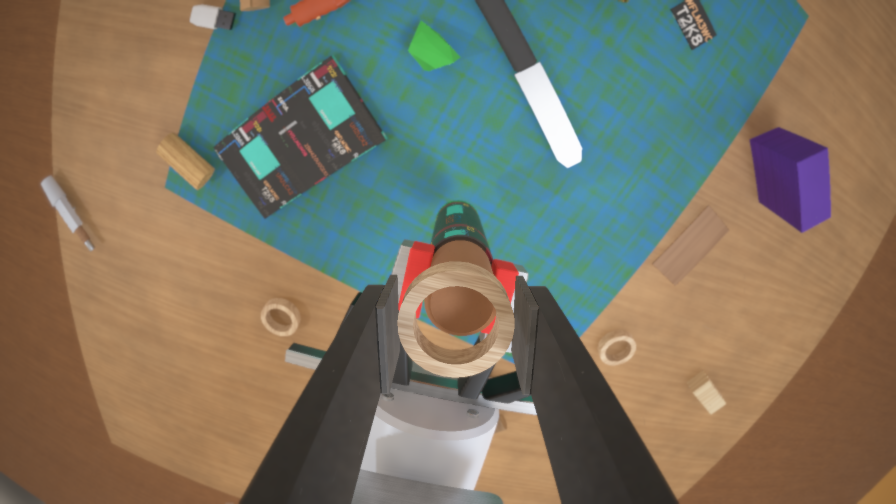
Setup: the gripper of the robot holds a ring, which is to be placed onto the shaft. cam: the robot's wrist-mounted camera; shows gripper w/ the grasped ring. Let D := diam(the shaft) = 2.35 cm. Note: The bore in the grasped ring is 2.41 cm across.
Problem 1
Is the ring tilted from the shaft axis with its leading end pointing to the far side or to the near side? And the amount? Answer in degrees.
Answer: 0°
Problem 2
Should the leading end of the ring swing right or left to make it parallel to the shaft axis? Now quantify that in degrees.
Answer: 0°
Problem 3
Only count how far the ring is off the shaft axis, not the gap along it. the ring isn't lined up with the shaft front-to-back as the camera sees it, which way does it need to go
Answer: forward, toward the camera
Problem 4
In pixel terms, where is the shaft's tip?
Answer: (462, 304)
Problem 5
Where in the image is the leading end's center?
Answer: (455, 313)
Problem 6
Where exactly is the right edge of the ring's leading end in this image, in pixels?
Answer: (510, 311)
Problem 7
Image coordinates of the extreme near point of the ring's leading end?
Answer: (454, 261)
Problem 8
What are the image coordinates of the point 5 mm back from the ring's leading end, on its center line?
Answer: (456, 320)
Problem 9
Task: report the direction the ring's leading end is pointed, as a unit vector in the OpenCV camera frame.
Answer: [0.01, -0.25, 0.97]
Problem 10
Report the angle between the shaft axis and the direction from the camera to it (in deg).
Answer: 21°
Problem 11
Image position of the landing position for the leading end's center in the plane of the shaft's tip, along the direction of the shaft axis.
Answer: (455, 308)
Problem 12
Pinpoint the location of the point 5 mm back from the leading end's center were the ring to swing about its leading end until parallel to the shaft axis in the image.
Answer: (456, 320)
